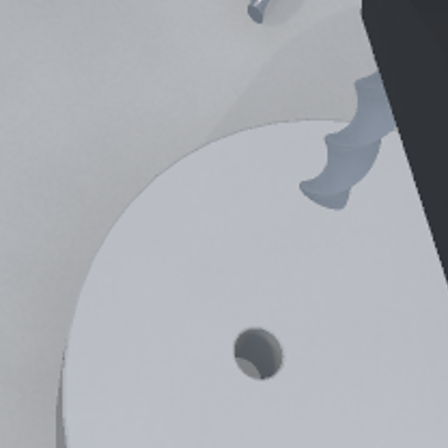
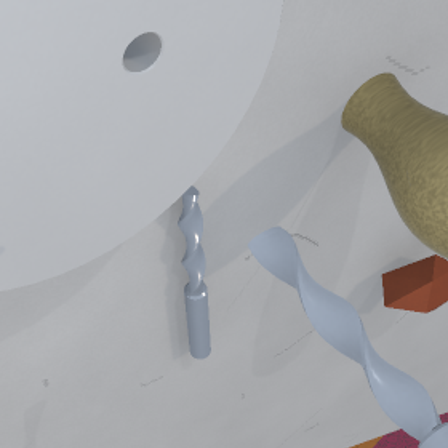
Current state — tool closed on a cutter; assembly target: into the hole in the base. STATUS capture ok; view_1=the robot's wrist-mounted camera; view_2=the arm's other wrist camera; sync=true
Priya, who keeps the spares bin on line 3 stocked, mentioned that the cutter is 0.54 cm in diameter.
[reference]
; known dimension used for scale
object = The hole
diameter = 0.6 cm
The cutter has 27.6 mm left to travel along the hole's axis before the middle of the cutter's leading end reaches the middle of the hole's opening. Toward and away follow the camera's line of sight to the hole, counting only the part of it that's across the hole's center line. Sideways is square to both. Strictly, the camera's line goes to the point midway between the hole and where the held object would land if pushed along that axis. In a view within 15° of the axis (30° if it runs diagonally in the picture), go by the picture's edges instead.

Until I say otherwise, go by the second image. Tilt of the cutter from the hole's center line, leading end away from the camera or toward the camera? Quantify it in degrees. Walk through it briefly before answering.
If it were straight, the cutter would be seen about 60° from end-on
It's seen about 60° from end-on
Its back end leans 60 - 60 = 0°
Final answer: 0 degrees
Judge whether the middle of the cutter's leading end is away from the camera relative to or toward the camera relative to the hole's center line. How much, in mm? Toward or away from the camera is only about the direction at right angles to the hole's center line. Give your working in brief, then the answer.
The second image: leading end at [264, 236], hole at [143, 54]
The first image: leading end at [322, 195], hole at [258, 352]
Let g be the gap along the axis, d the offset away from the second image's camera, and s the offset to the right in the second image
s ≈ -3.7 mm
In the second image it looks 27.1 mm out along the axis: 0.74 g + 0.67 d + 0.01 s = 27.1
In the first image it looks -3.7 mm across the axis (right is positive): -0.65 d - 0.76 s = -3.7
Solving: g = 27.6 mm, d = 10.0 mm
Final answer: Away, 10.0 mm
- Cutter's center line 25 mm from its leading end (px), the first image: [377, 103]
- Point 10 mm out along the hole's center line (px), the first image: [273, 331]
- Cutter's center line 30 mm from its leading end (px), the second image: [409, 406]
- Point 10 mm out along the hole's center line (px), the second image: [182, 98]
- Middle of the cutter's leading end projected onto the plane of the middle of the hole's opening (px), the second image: [155, 109]
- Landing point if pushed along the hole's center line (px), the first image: [277, 269]
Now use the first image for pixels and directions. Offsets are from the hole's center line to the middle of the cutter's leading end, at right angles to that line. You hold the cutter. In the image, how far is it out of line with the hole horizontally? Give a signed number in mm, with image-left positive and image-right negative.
-3.6 mm
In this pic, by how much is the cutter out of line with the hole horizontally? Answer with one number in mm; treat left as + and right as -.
-3.6 mm
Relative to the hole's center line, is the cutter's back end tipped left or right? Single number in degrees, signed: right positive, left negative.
0
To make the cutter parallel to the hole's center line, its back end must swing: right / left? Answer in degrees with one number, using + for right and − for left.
0
